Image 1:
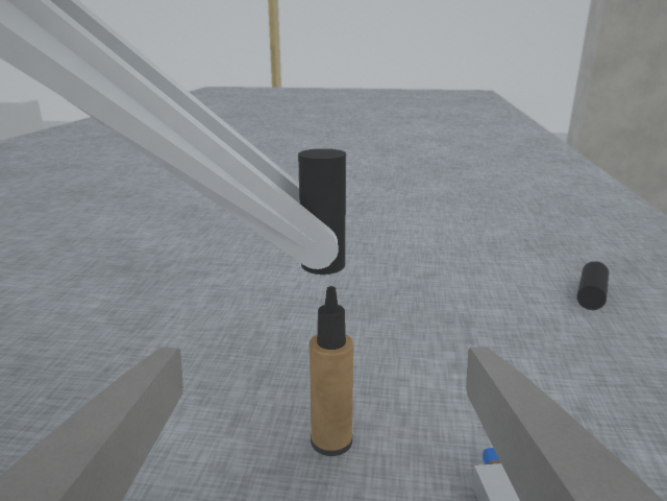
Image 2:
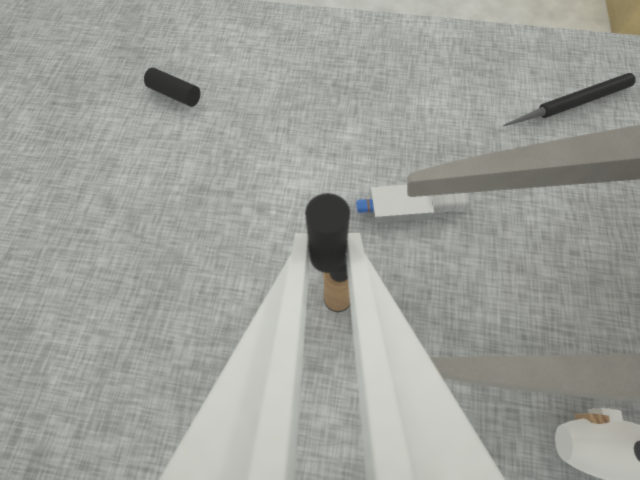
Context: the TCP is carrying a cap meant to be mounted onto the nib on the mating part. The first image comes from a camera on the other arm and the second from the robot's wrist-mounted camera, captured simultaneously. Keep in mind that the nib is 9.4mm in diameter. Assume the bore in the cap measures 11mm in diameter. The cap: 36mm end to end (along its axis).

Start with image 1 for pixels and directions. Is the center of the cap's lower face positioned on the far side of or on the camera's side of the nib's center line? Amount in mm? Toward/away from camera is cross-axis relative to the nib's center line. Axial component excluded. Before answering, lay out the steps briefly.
Image 1: lower end at (323, 265), nib at (331, 288)
Image 2: lower end at (327, 256), nib at (341, 255)
Let g be the gap along the axis, d the offset away from image 1's camera, and s the offset to the right in image 1
s ≈ -2.5 mm
In image 1 it looks 7.1 mm out along the axis: 0.89 g + 0.45 d = 7.1
In image 2 it looks -5.1 mm across the axis (right is positive): -1.0 d - 0.09 s = -5.1
Solving: g = 5.3 mm, d = 5.3 mm
=> far side, 5.3 mm
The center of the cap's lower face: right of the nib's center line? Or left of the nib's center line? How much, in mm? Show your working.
Lower end at (323, 265), nib at (331, 288)
Gap along the axis ≈ 5.2 mm
Pushed straight on, it lands at (323, 280)
Its miss has a component of 7.8 px left
Scale that way ≈ 3.18 px/mm
Offset = 7.8 / 3.18 = 2.5 mm
=> left, 2.5 mm
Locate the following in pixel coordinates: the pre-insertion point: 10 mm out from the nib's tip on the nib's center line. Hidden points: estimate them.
(331, 258)
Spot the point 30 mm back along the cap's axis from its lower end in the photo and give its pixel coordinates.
(322, 172)
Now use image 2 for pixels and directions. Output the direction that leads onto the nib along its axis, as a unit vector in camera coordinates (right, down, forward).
[0.02, 0.41, 0.91]
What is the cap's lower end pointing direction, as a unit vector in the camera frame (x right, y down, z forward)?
[0.02, 0.41, 0.91]
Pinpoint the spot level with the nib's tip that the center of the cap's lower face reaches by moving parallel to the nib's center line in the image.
(327, 261)
